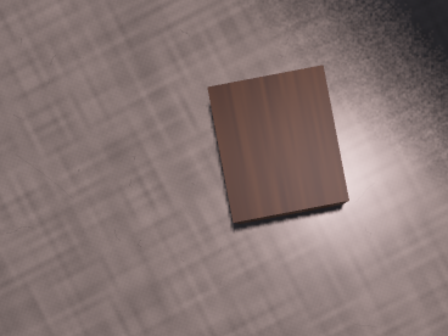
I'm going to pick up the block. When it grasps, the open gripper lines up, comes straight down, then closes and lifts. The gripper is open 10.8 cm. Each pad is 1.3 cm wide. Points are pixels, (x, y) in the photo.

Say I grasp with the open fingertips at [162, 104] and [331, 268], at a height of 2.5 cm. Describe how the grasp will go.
It slips out as the fingers close.
